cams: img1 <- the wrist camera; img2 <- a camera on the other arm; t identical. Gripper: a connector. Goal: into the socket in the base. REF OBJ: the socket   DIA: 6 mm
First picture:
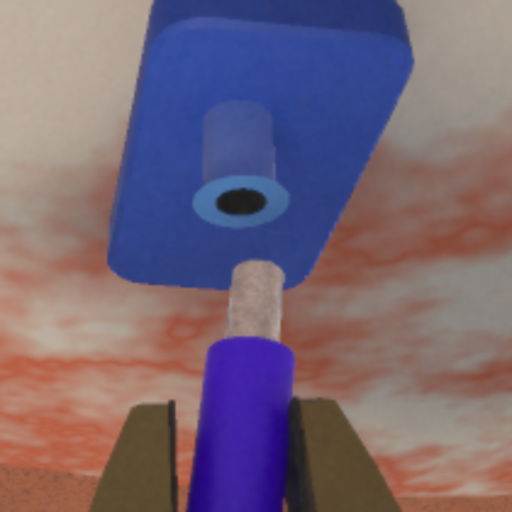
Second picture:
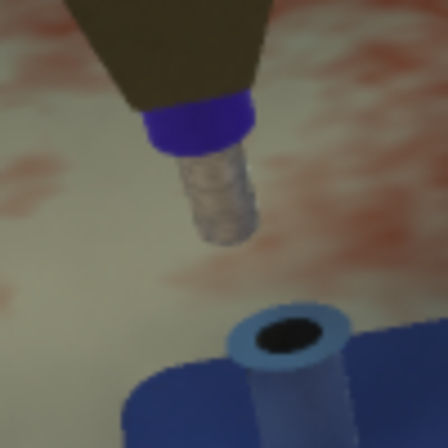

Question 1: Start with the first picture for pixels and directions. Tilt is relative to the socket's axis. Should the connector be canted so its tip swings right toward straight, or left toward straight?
Left
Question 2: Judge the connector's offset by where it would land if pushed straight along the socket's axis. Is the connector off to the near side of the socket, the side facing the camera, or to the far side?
near
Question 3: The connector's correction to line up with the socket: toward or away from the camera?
Away
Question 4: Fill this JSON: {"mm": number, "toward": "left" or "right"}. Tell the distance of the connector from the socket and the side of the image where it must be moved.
{"mm": 2, "toward": "left"}
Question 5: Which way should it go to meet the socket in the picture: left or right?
Left
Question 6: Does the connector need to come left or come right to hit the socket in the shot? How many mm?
Left, 2 mm
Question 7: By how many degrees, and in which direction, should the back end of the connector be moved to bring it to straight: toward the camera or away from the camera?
4°, away from the camera
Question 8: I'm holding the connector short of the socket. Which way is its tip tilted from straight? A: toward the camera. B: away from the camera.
B
